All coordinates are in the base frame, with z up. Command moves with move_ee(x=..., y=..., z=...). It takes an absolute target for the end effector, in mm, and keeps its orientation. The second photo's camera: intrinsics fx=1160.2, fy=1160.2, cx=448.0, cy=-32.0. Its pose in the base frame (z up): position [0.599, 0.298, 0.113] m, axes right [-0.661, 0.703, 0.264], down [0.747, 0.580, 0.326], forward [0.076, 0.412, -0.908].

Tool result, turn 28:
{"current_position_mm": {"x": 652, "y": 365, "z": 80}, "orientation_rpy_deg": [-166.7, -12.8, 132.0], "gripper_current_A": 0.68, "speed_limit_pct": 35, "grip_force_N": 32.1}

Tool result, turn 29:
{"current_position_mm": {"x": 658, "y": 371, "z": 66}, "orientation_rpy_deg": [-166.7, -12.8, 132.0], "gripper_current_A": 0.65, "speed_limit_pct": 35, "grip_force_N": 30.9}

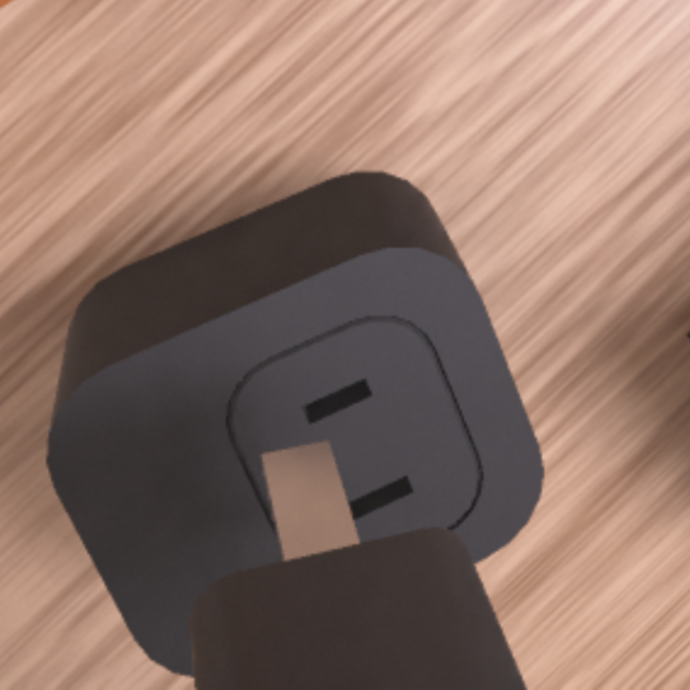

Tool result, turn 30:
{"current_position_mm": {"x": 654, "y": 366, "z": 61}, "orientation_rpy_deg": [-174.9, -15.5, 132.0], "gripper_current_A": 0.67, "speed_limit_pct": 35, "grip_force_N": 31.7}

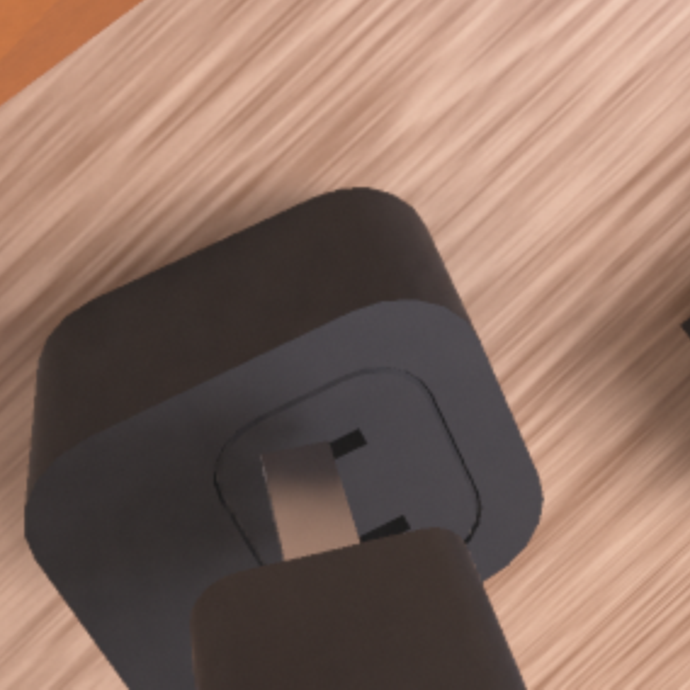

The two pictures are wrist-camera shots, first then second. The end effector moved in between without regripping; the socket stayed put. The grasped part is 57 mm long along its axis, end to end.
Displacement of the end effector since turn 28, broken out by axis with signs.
{"x": 2, "y": 1, "z": -19}
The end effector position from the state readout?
{"x": 654, "y": 366, "z": 61}
